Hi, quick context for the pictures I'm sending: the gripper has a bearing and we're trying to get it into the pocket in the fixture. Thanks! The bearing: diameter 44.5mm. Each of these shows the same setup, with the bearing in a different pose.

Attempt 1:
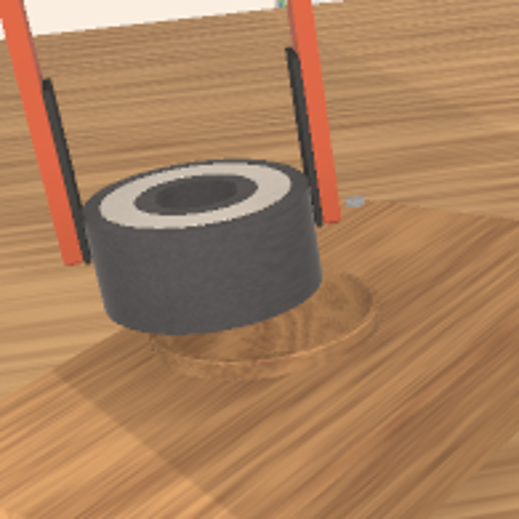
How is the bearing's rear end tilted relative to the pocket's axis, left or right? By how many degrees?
0°

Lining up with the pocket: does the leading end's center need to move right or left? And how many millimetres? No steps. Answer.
right, 9.3 mm

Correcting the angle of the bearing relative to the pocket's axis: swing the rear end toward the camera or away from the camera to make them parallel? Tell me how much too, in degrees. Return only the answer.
0°

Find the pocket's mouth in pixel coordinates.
[265, 310]

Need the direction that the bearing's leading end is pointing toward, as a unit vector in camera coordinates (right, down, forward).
[0.07, 0.86, 0.51]

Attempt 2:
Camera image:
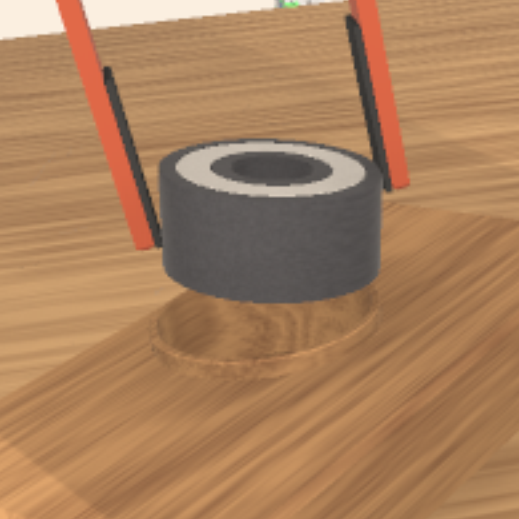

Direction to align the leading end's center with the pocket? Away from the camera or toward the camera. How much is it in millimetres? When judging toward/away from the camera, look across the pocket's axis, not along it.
toward, 3.7 mm

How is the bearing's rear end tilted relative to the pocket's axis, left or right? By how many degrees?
right, 9°

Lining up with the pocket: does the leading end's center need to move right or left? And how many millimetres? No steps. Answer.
left, 3.2 mm

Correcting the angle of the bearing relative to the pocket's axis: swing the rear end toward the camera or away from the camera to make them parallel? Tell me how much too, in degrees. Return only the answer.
0°

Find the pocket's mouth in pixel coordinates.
[265, 310]

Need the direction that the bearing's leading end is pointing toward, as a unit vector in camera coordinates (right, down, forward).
[-0.08, 0.88, 0.47]

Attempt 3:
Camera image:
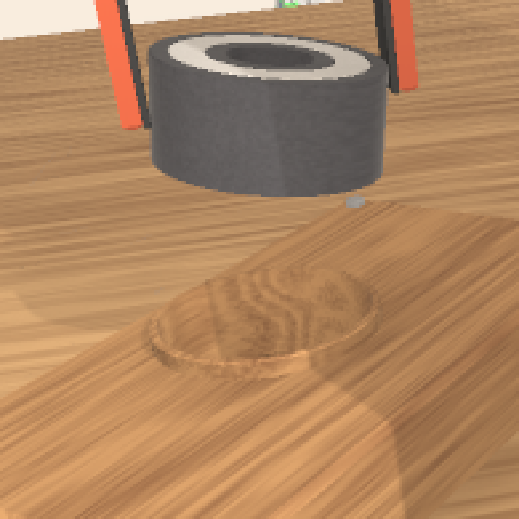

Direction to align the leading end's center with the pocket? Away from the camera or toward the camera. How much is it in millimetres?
away, 2.5 mm

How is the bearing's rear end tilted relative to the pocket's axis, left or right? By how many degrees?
right, 10°

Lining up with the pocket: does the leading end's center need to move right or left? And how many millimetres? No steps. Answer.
left, 5.7 mm

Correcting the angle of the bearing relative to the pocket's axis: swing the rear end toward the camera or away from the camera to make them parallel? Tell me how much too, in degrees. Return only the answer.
0°

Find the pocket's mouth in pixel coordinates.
[265, 310]

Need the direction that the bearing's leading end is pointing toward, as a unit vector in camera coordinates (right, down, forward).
[-0.10, 0.88, 0.47]

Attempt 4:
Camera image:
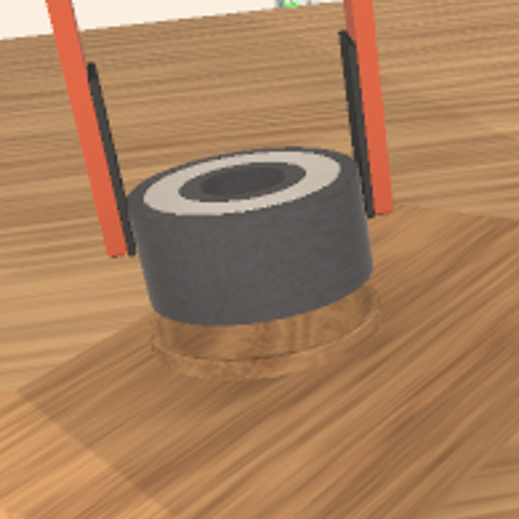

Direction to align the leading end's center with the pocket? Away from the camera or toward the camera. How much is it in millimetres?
away, 8.8 mm

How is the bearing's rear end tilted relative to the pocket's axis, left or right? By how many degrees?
left, 1°

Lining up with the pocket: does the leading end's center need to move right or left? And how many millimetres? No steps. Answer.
left, 0.6 mm

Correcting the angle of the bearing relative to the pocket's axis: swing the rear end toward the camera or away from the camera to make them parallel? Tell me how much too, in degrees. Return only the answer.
toward, 1°

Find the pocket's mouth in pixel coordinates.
[265, 310]

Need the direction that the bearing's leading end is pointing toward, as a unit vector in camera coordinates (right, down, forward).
[0.10, 0.87, 0.49]
